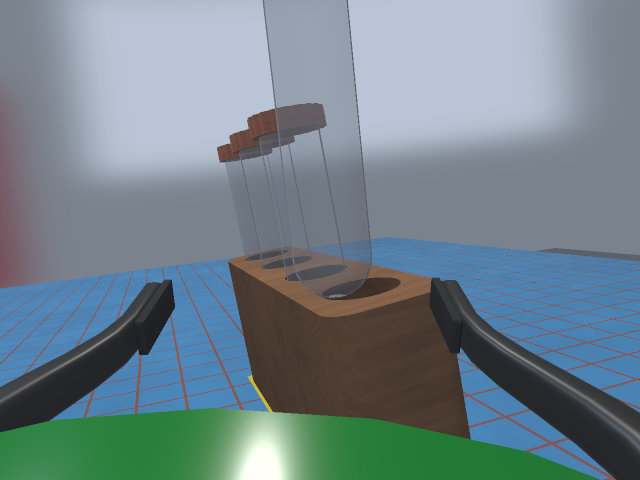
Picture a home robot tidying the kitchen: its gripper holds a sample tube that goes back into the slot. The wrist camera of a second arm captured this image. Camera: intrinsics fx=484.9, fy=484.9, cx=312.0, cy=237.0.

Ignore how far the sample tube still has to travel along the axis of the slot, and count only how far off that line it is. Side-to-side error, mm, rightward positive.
-8.0 mm

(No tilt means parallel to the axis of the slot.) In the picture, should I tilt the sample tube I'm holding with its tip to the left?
No

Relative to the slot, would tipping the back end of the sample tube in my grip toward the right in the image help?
No

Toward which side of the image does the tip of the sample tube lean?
Left

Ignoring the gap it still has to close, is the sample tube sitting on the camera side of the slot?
Yes

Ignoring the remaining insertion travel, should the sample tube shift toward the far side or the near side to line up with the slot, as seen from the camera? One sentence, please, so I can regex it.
It should shift toward the far side.
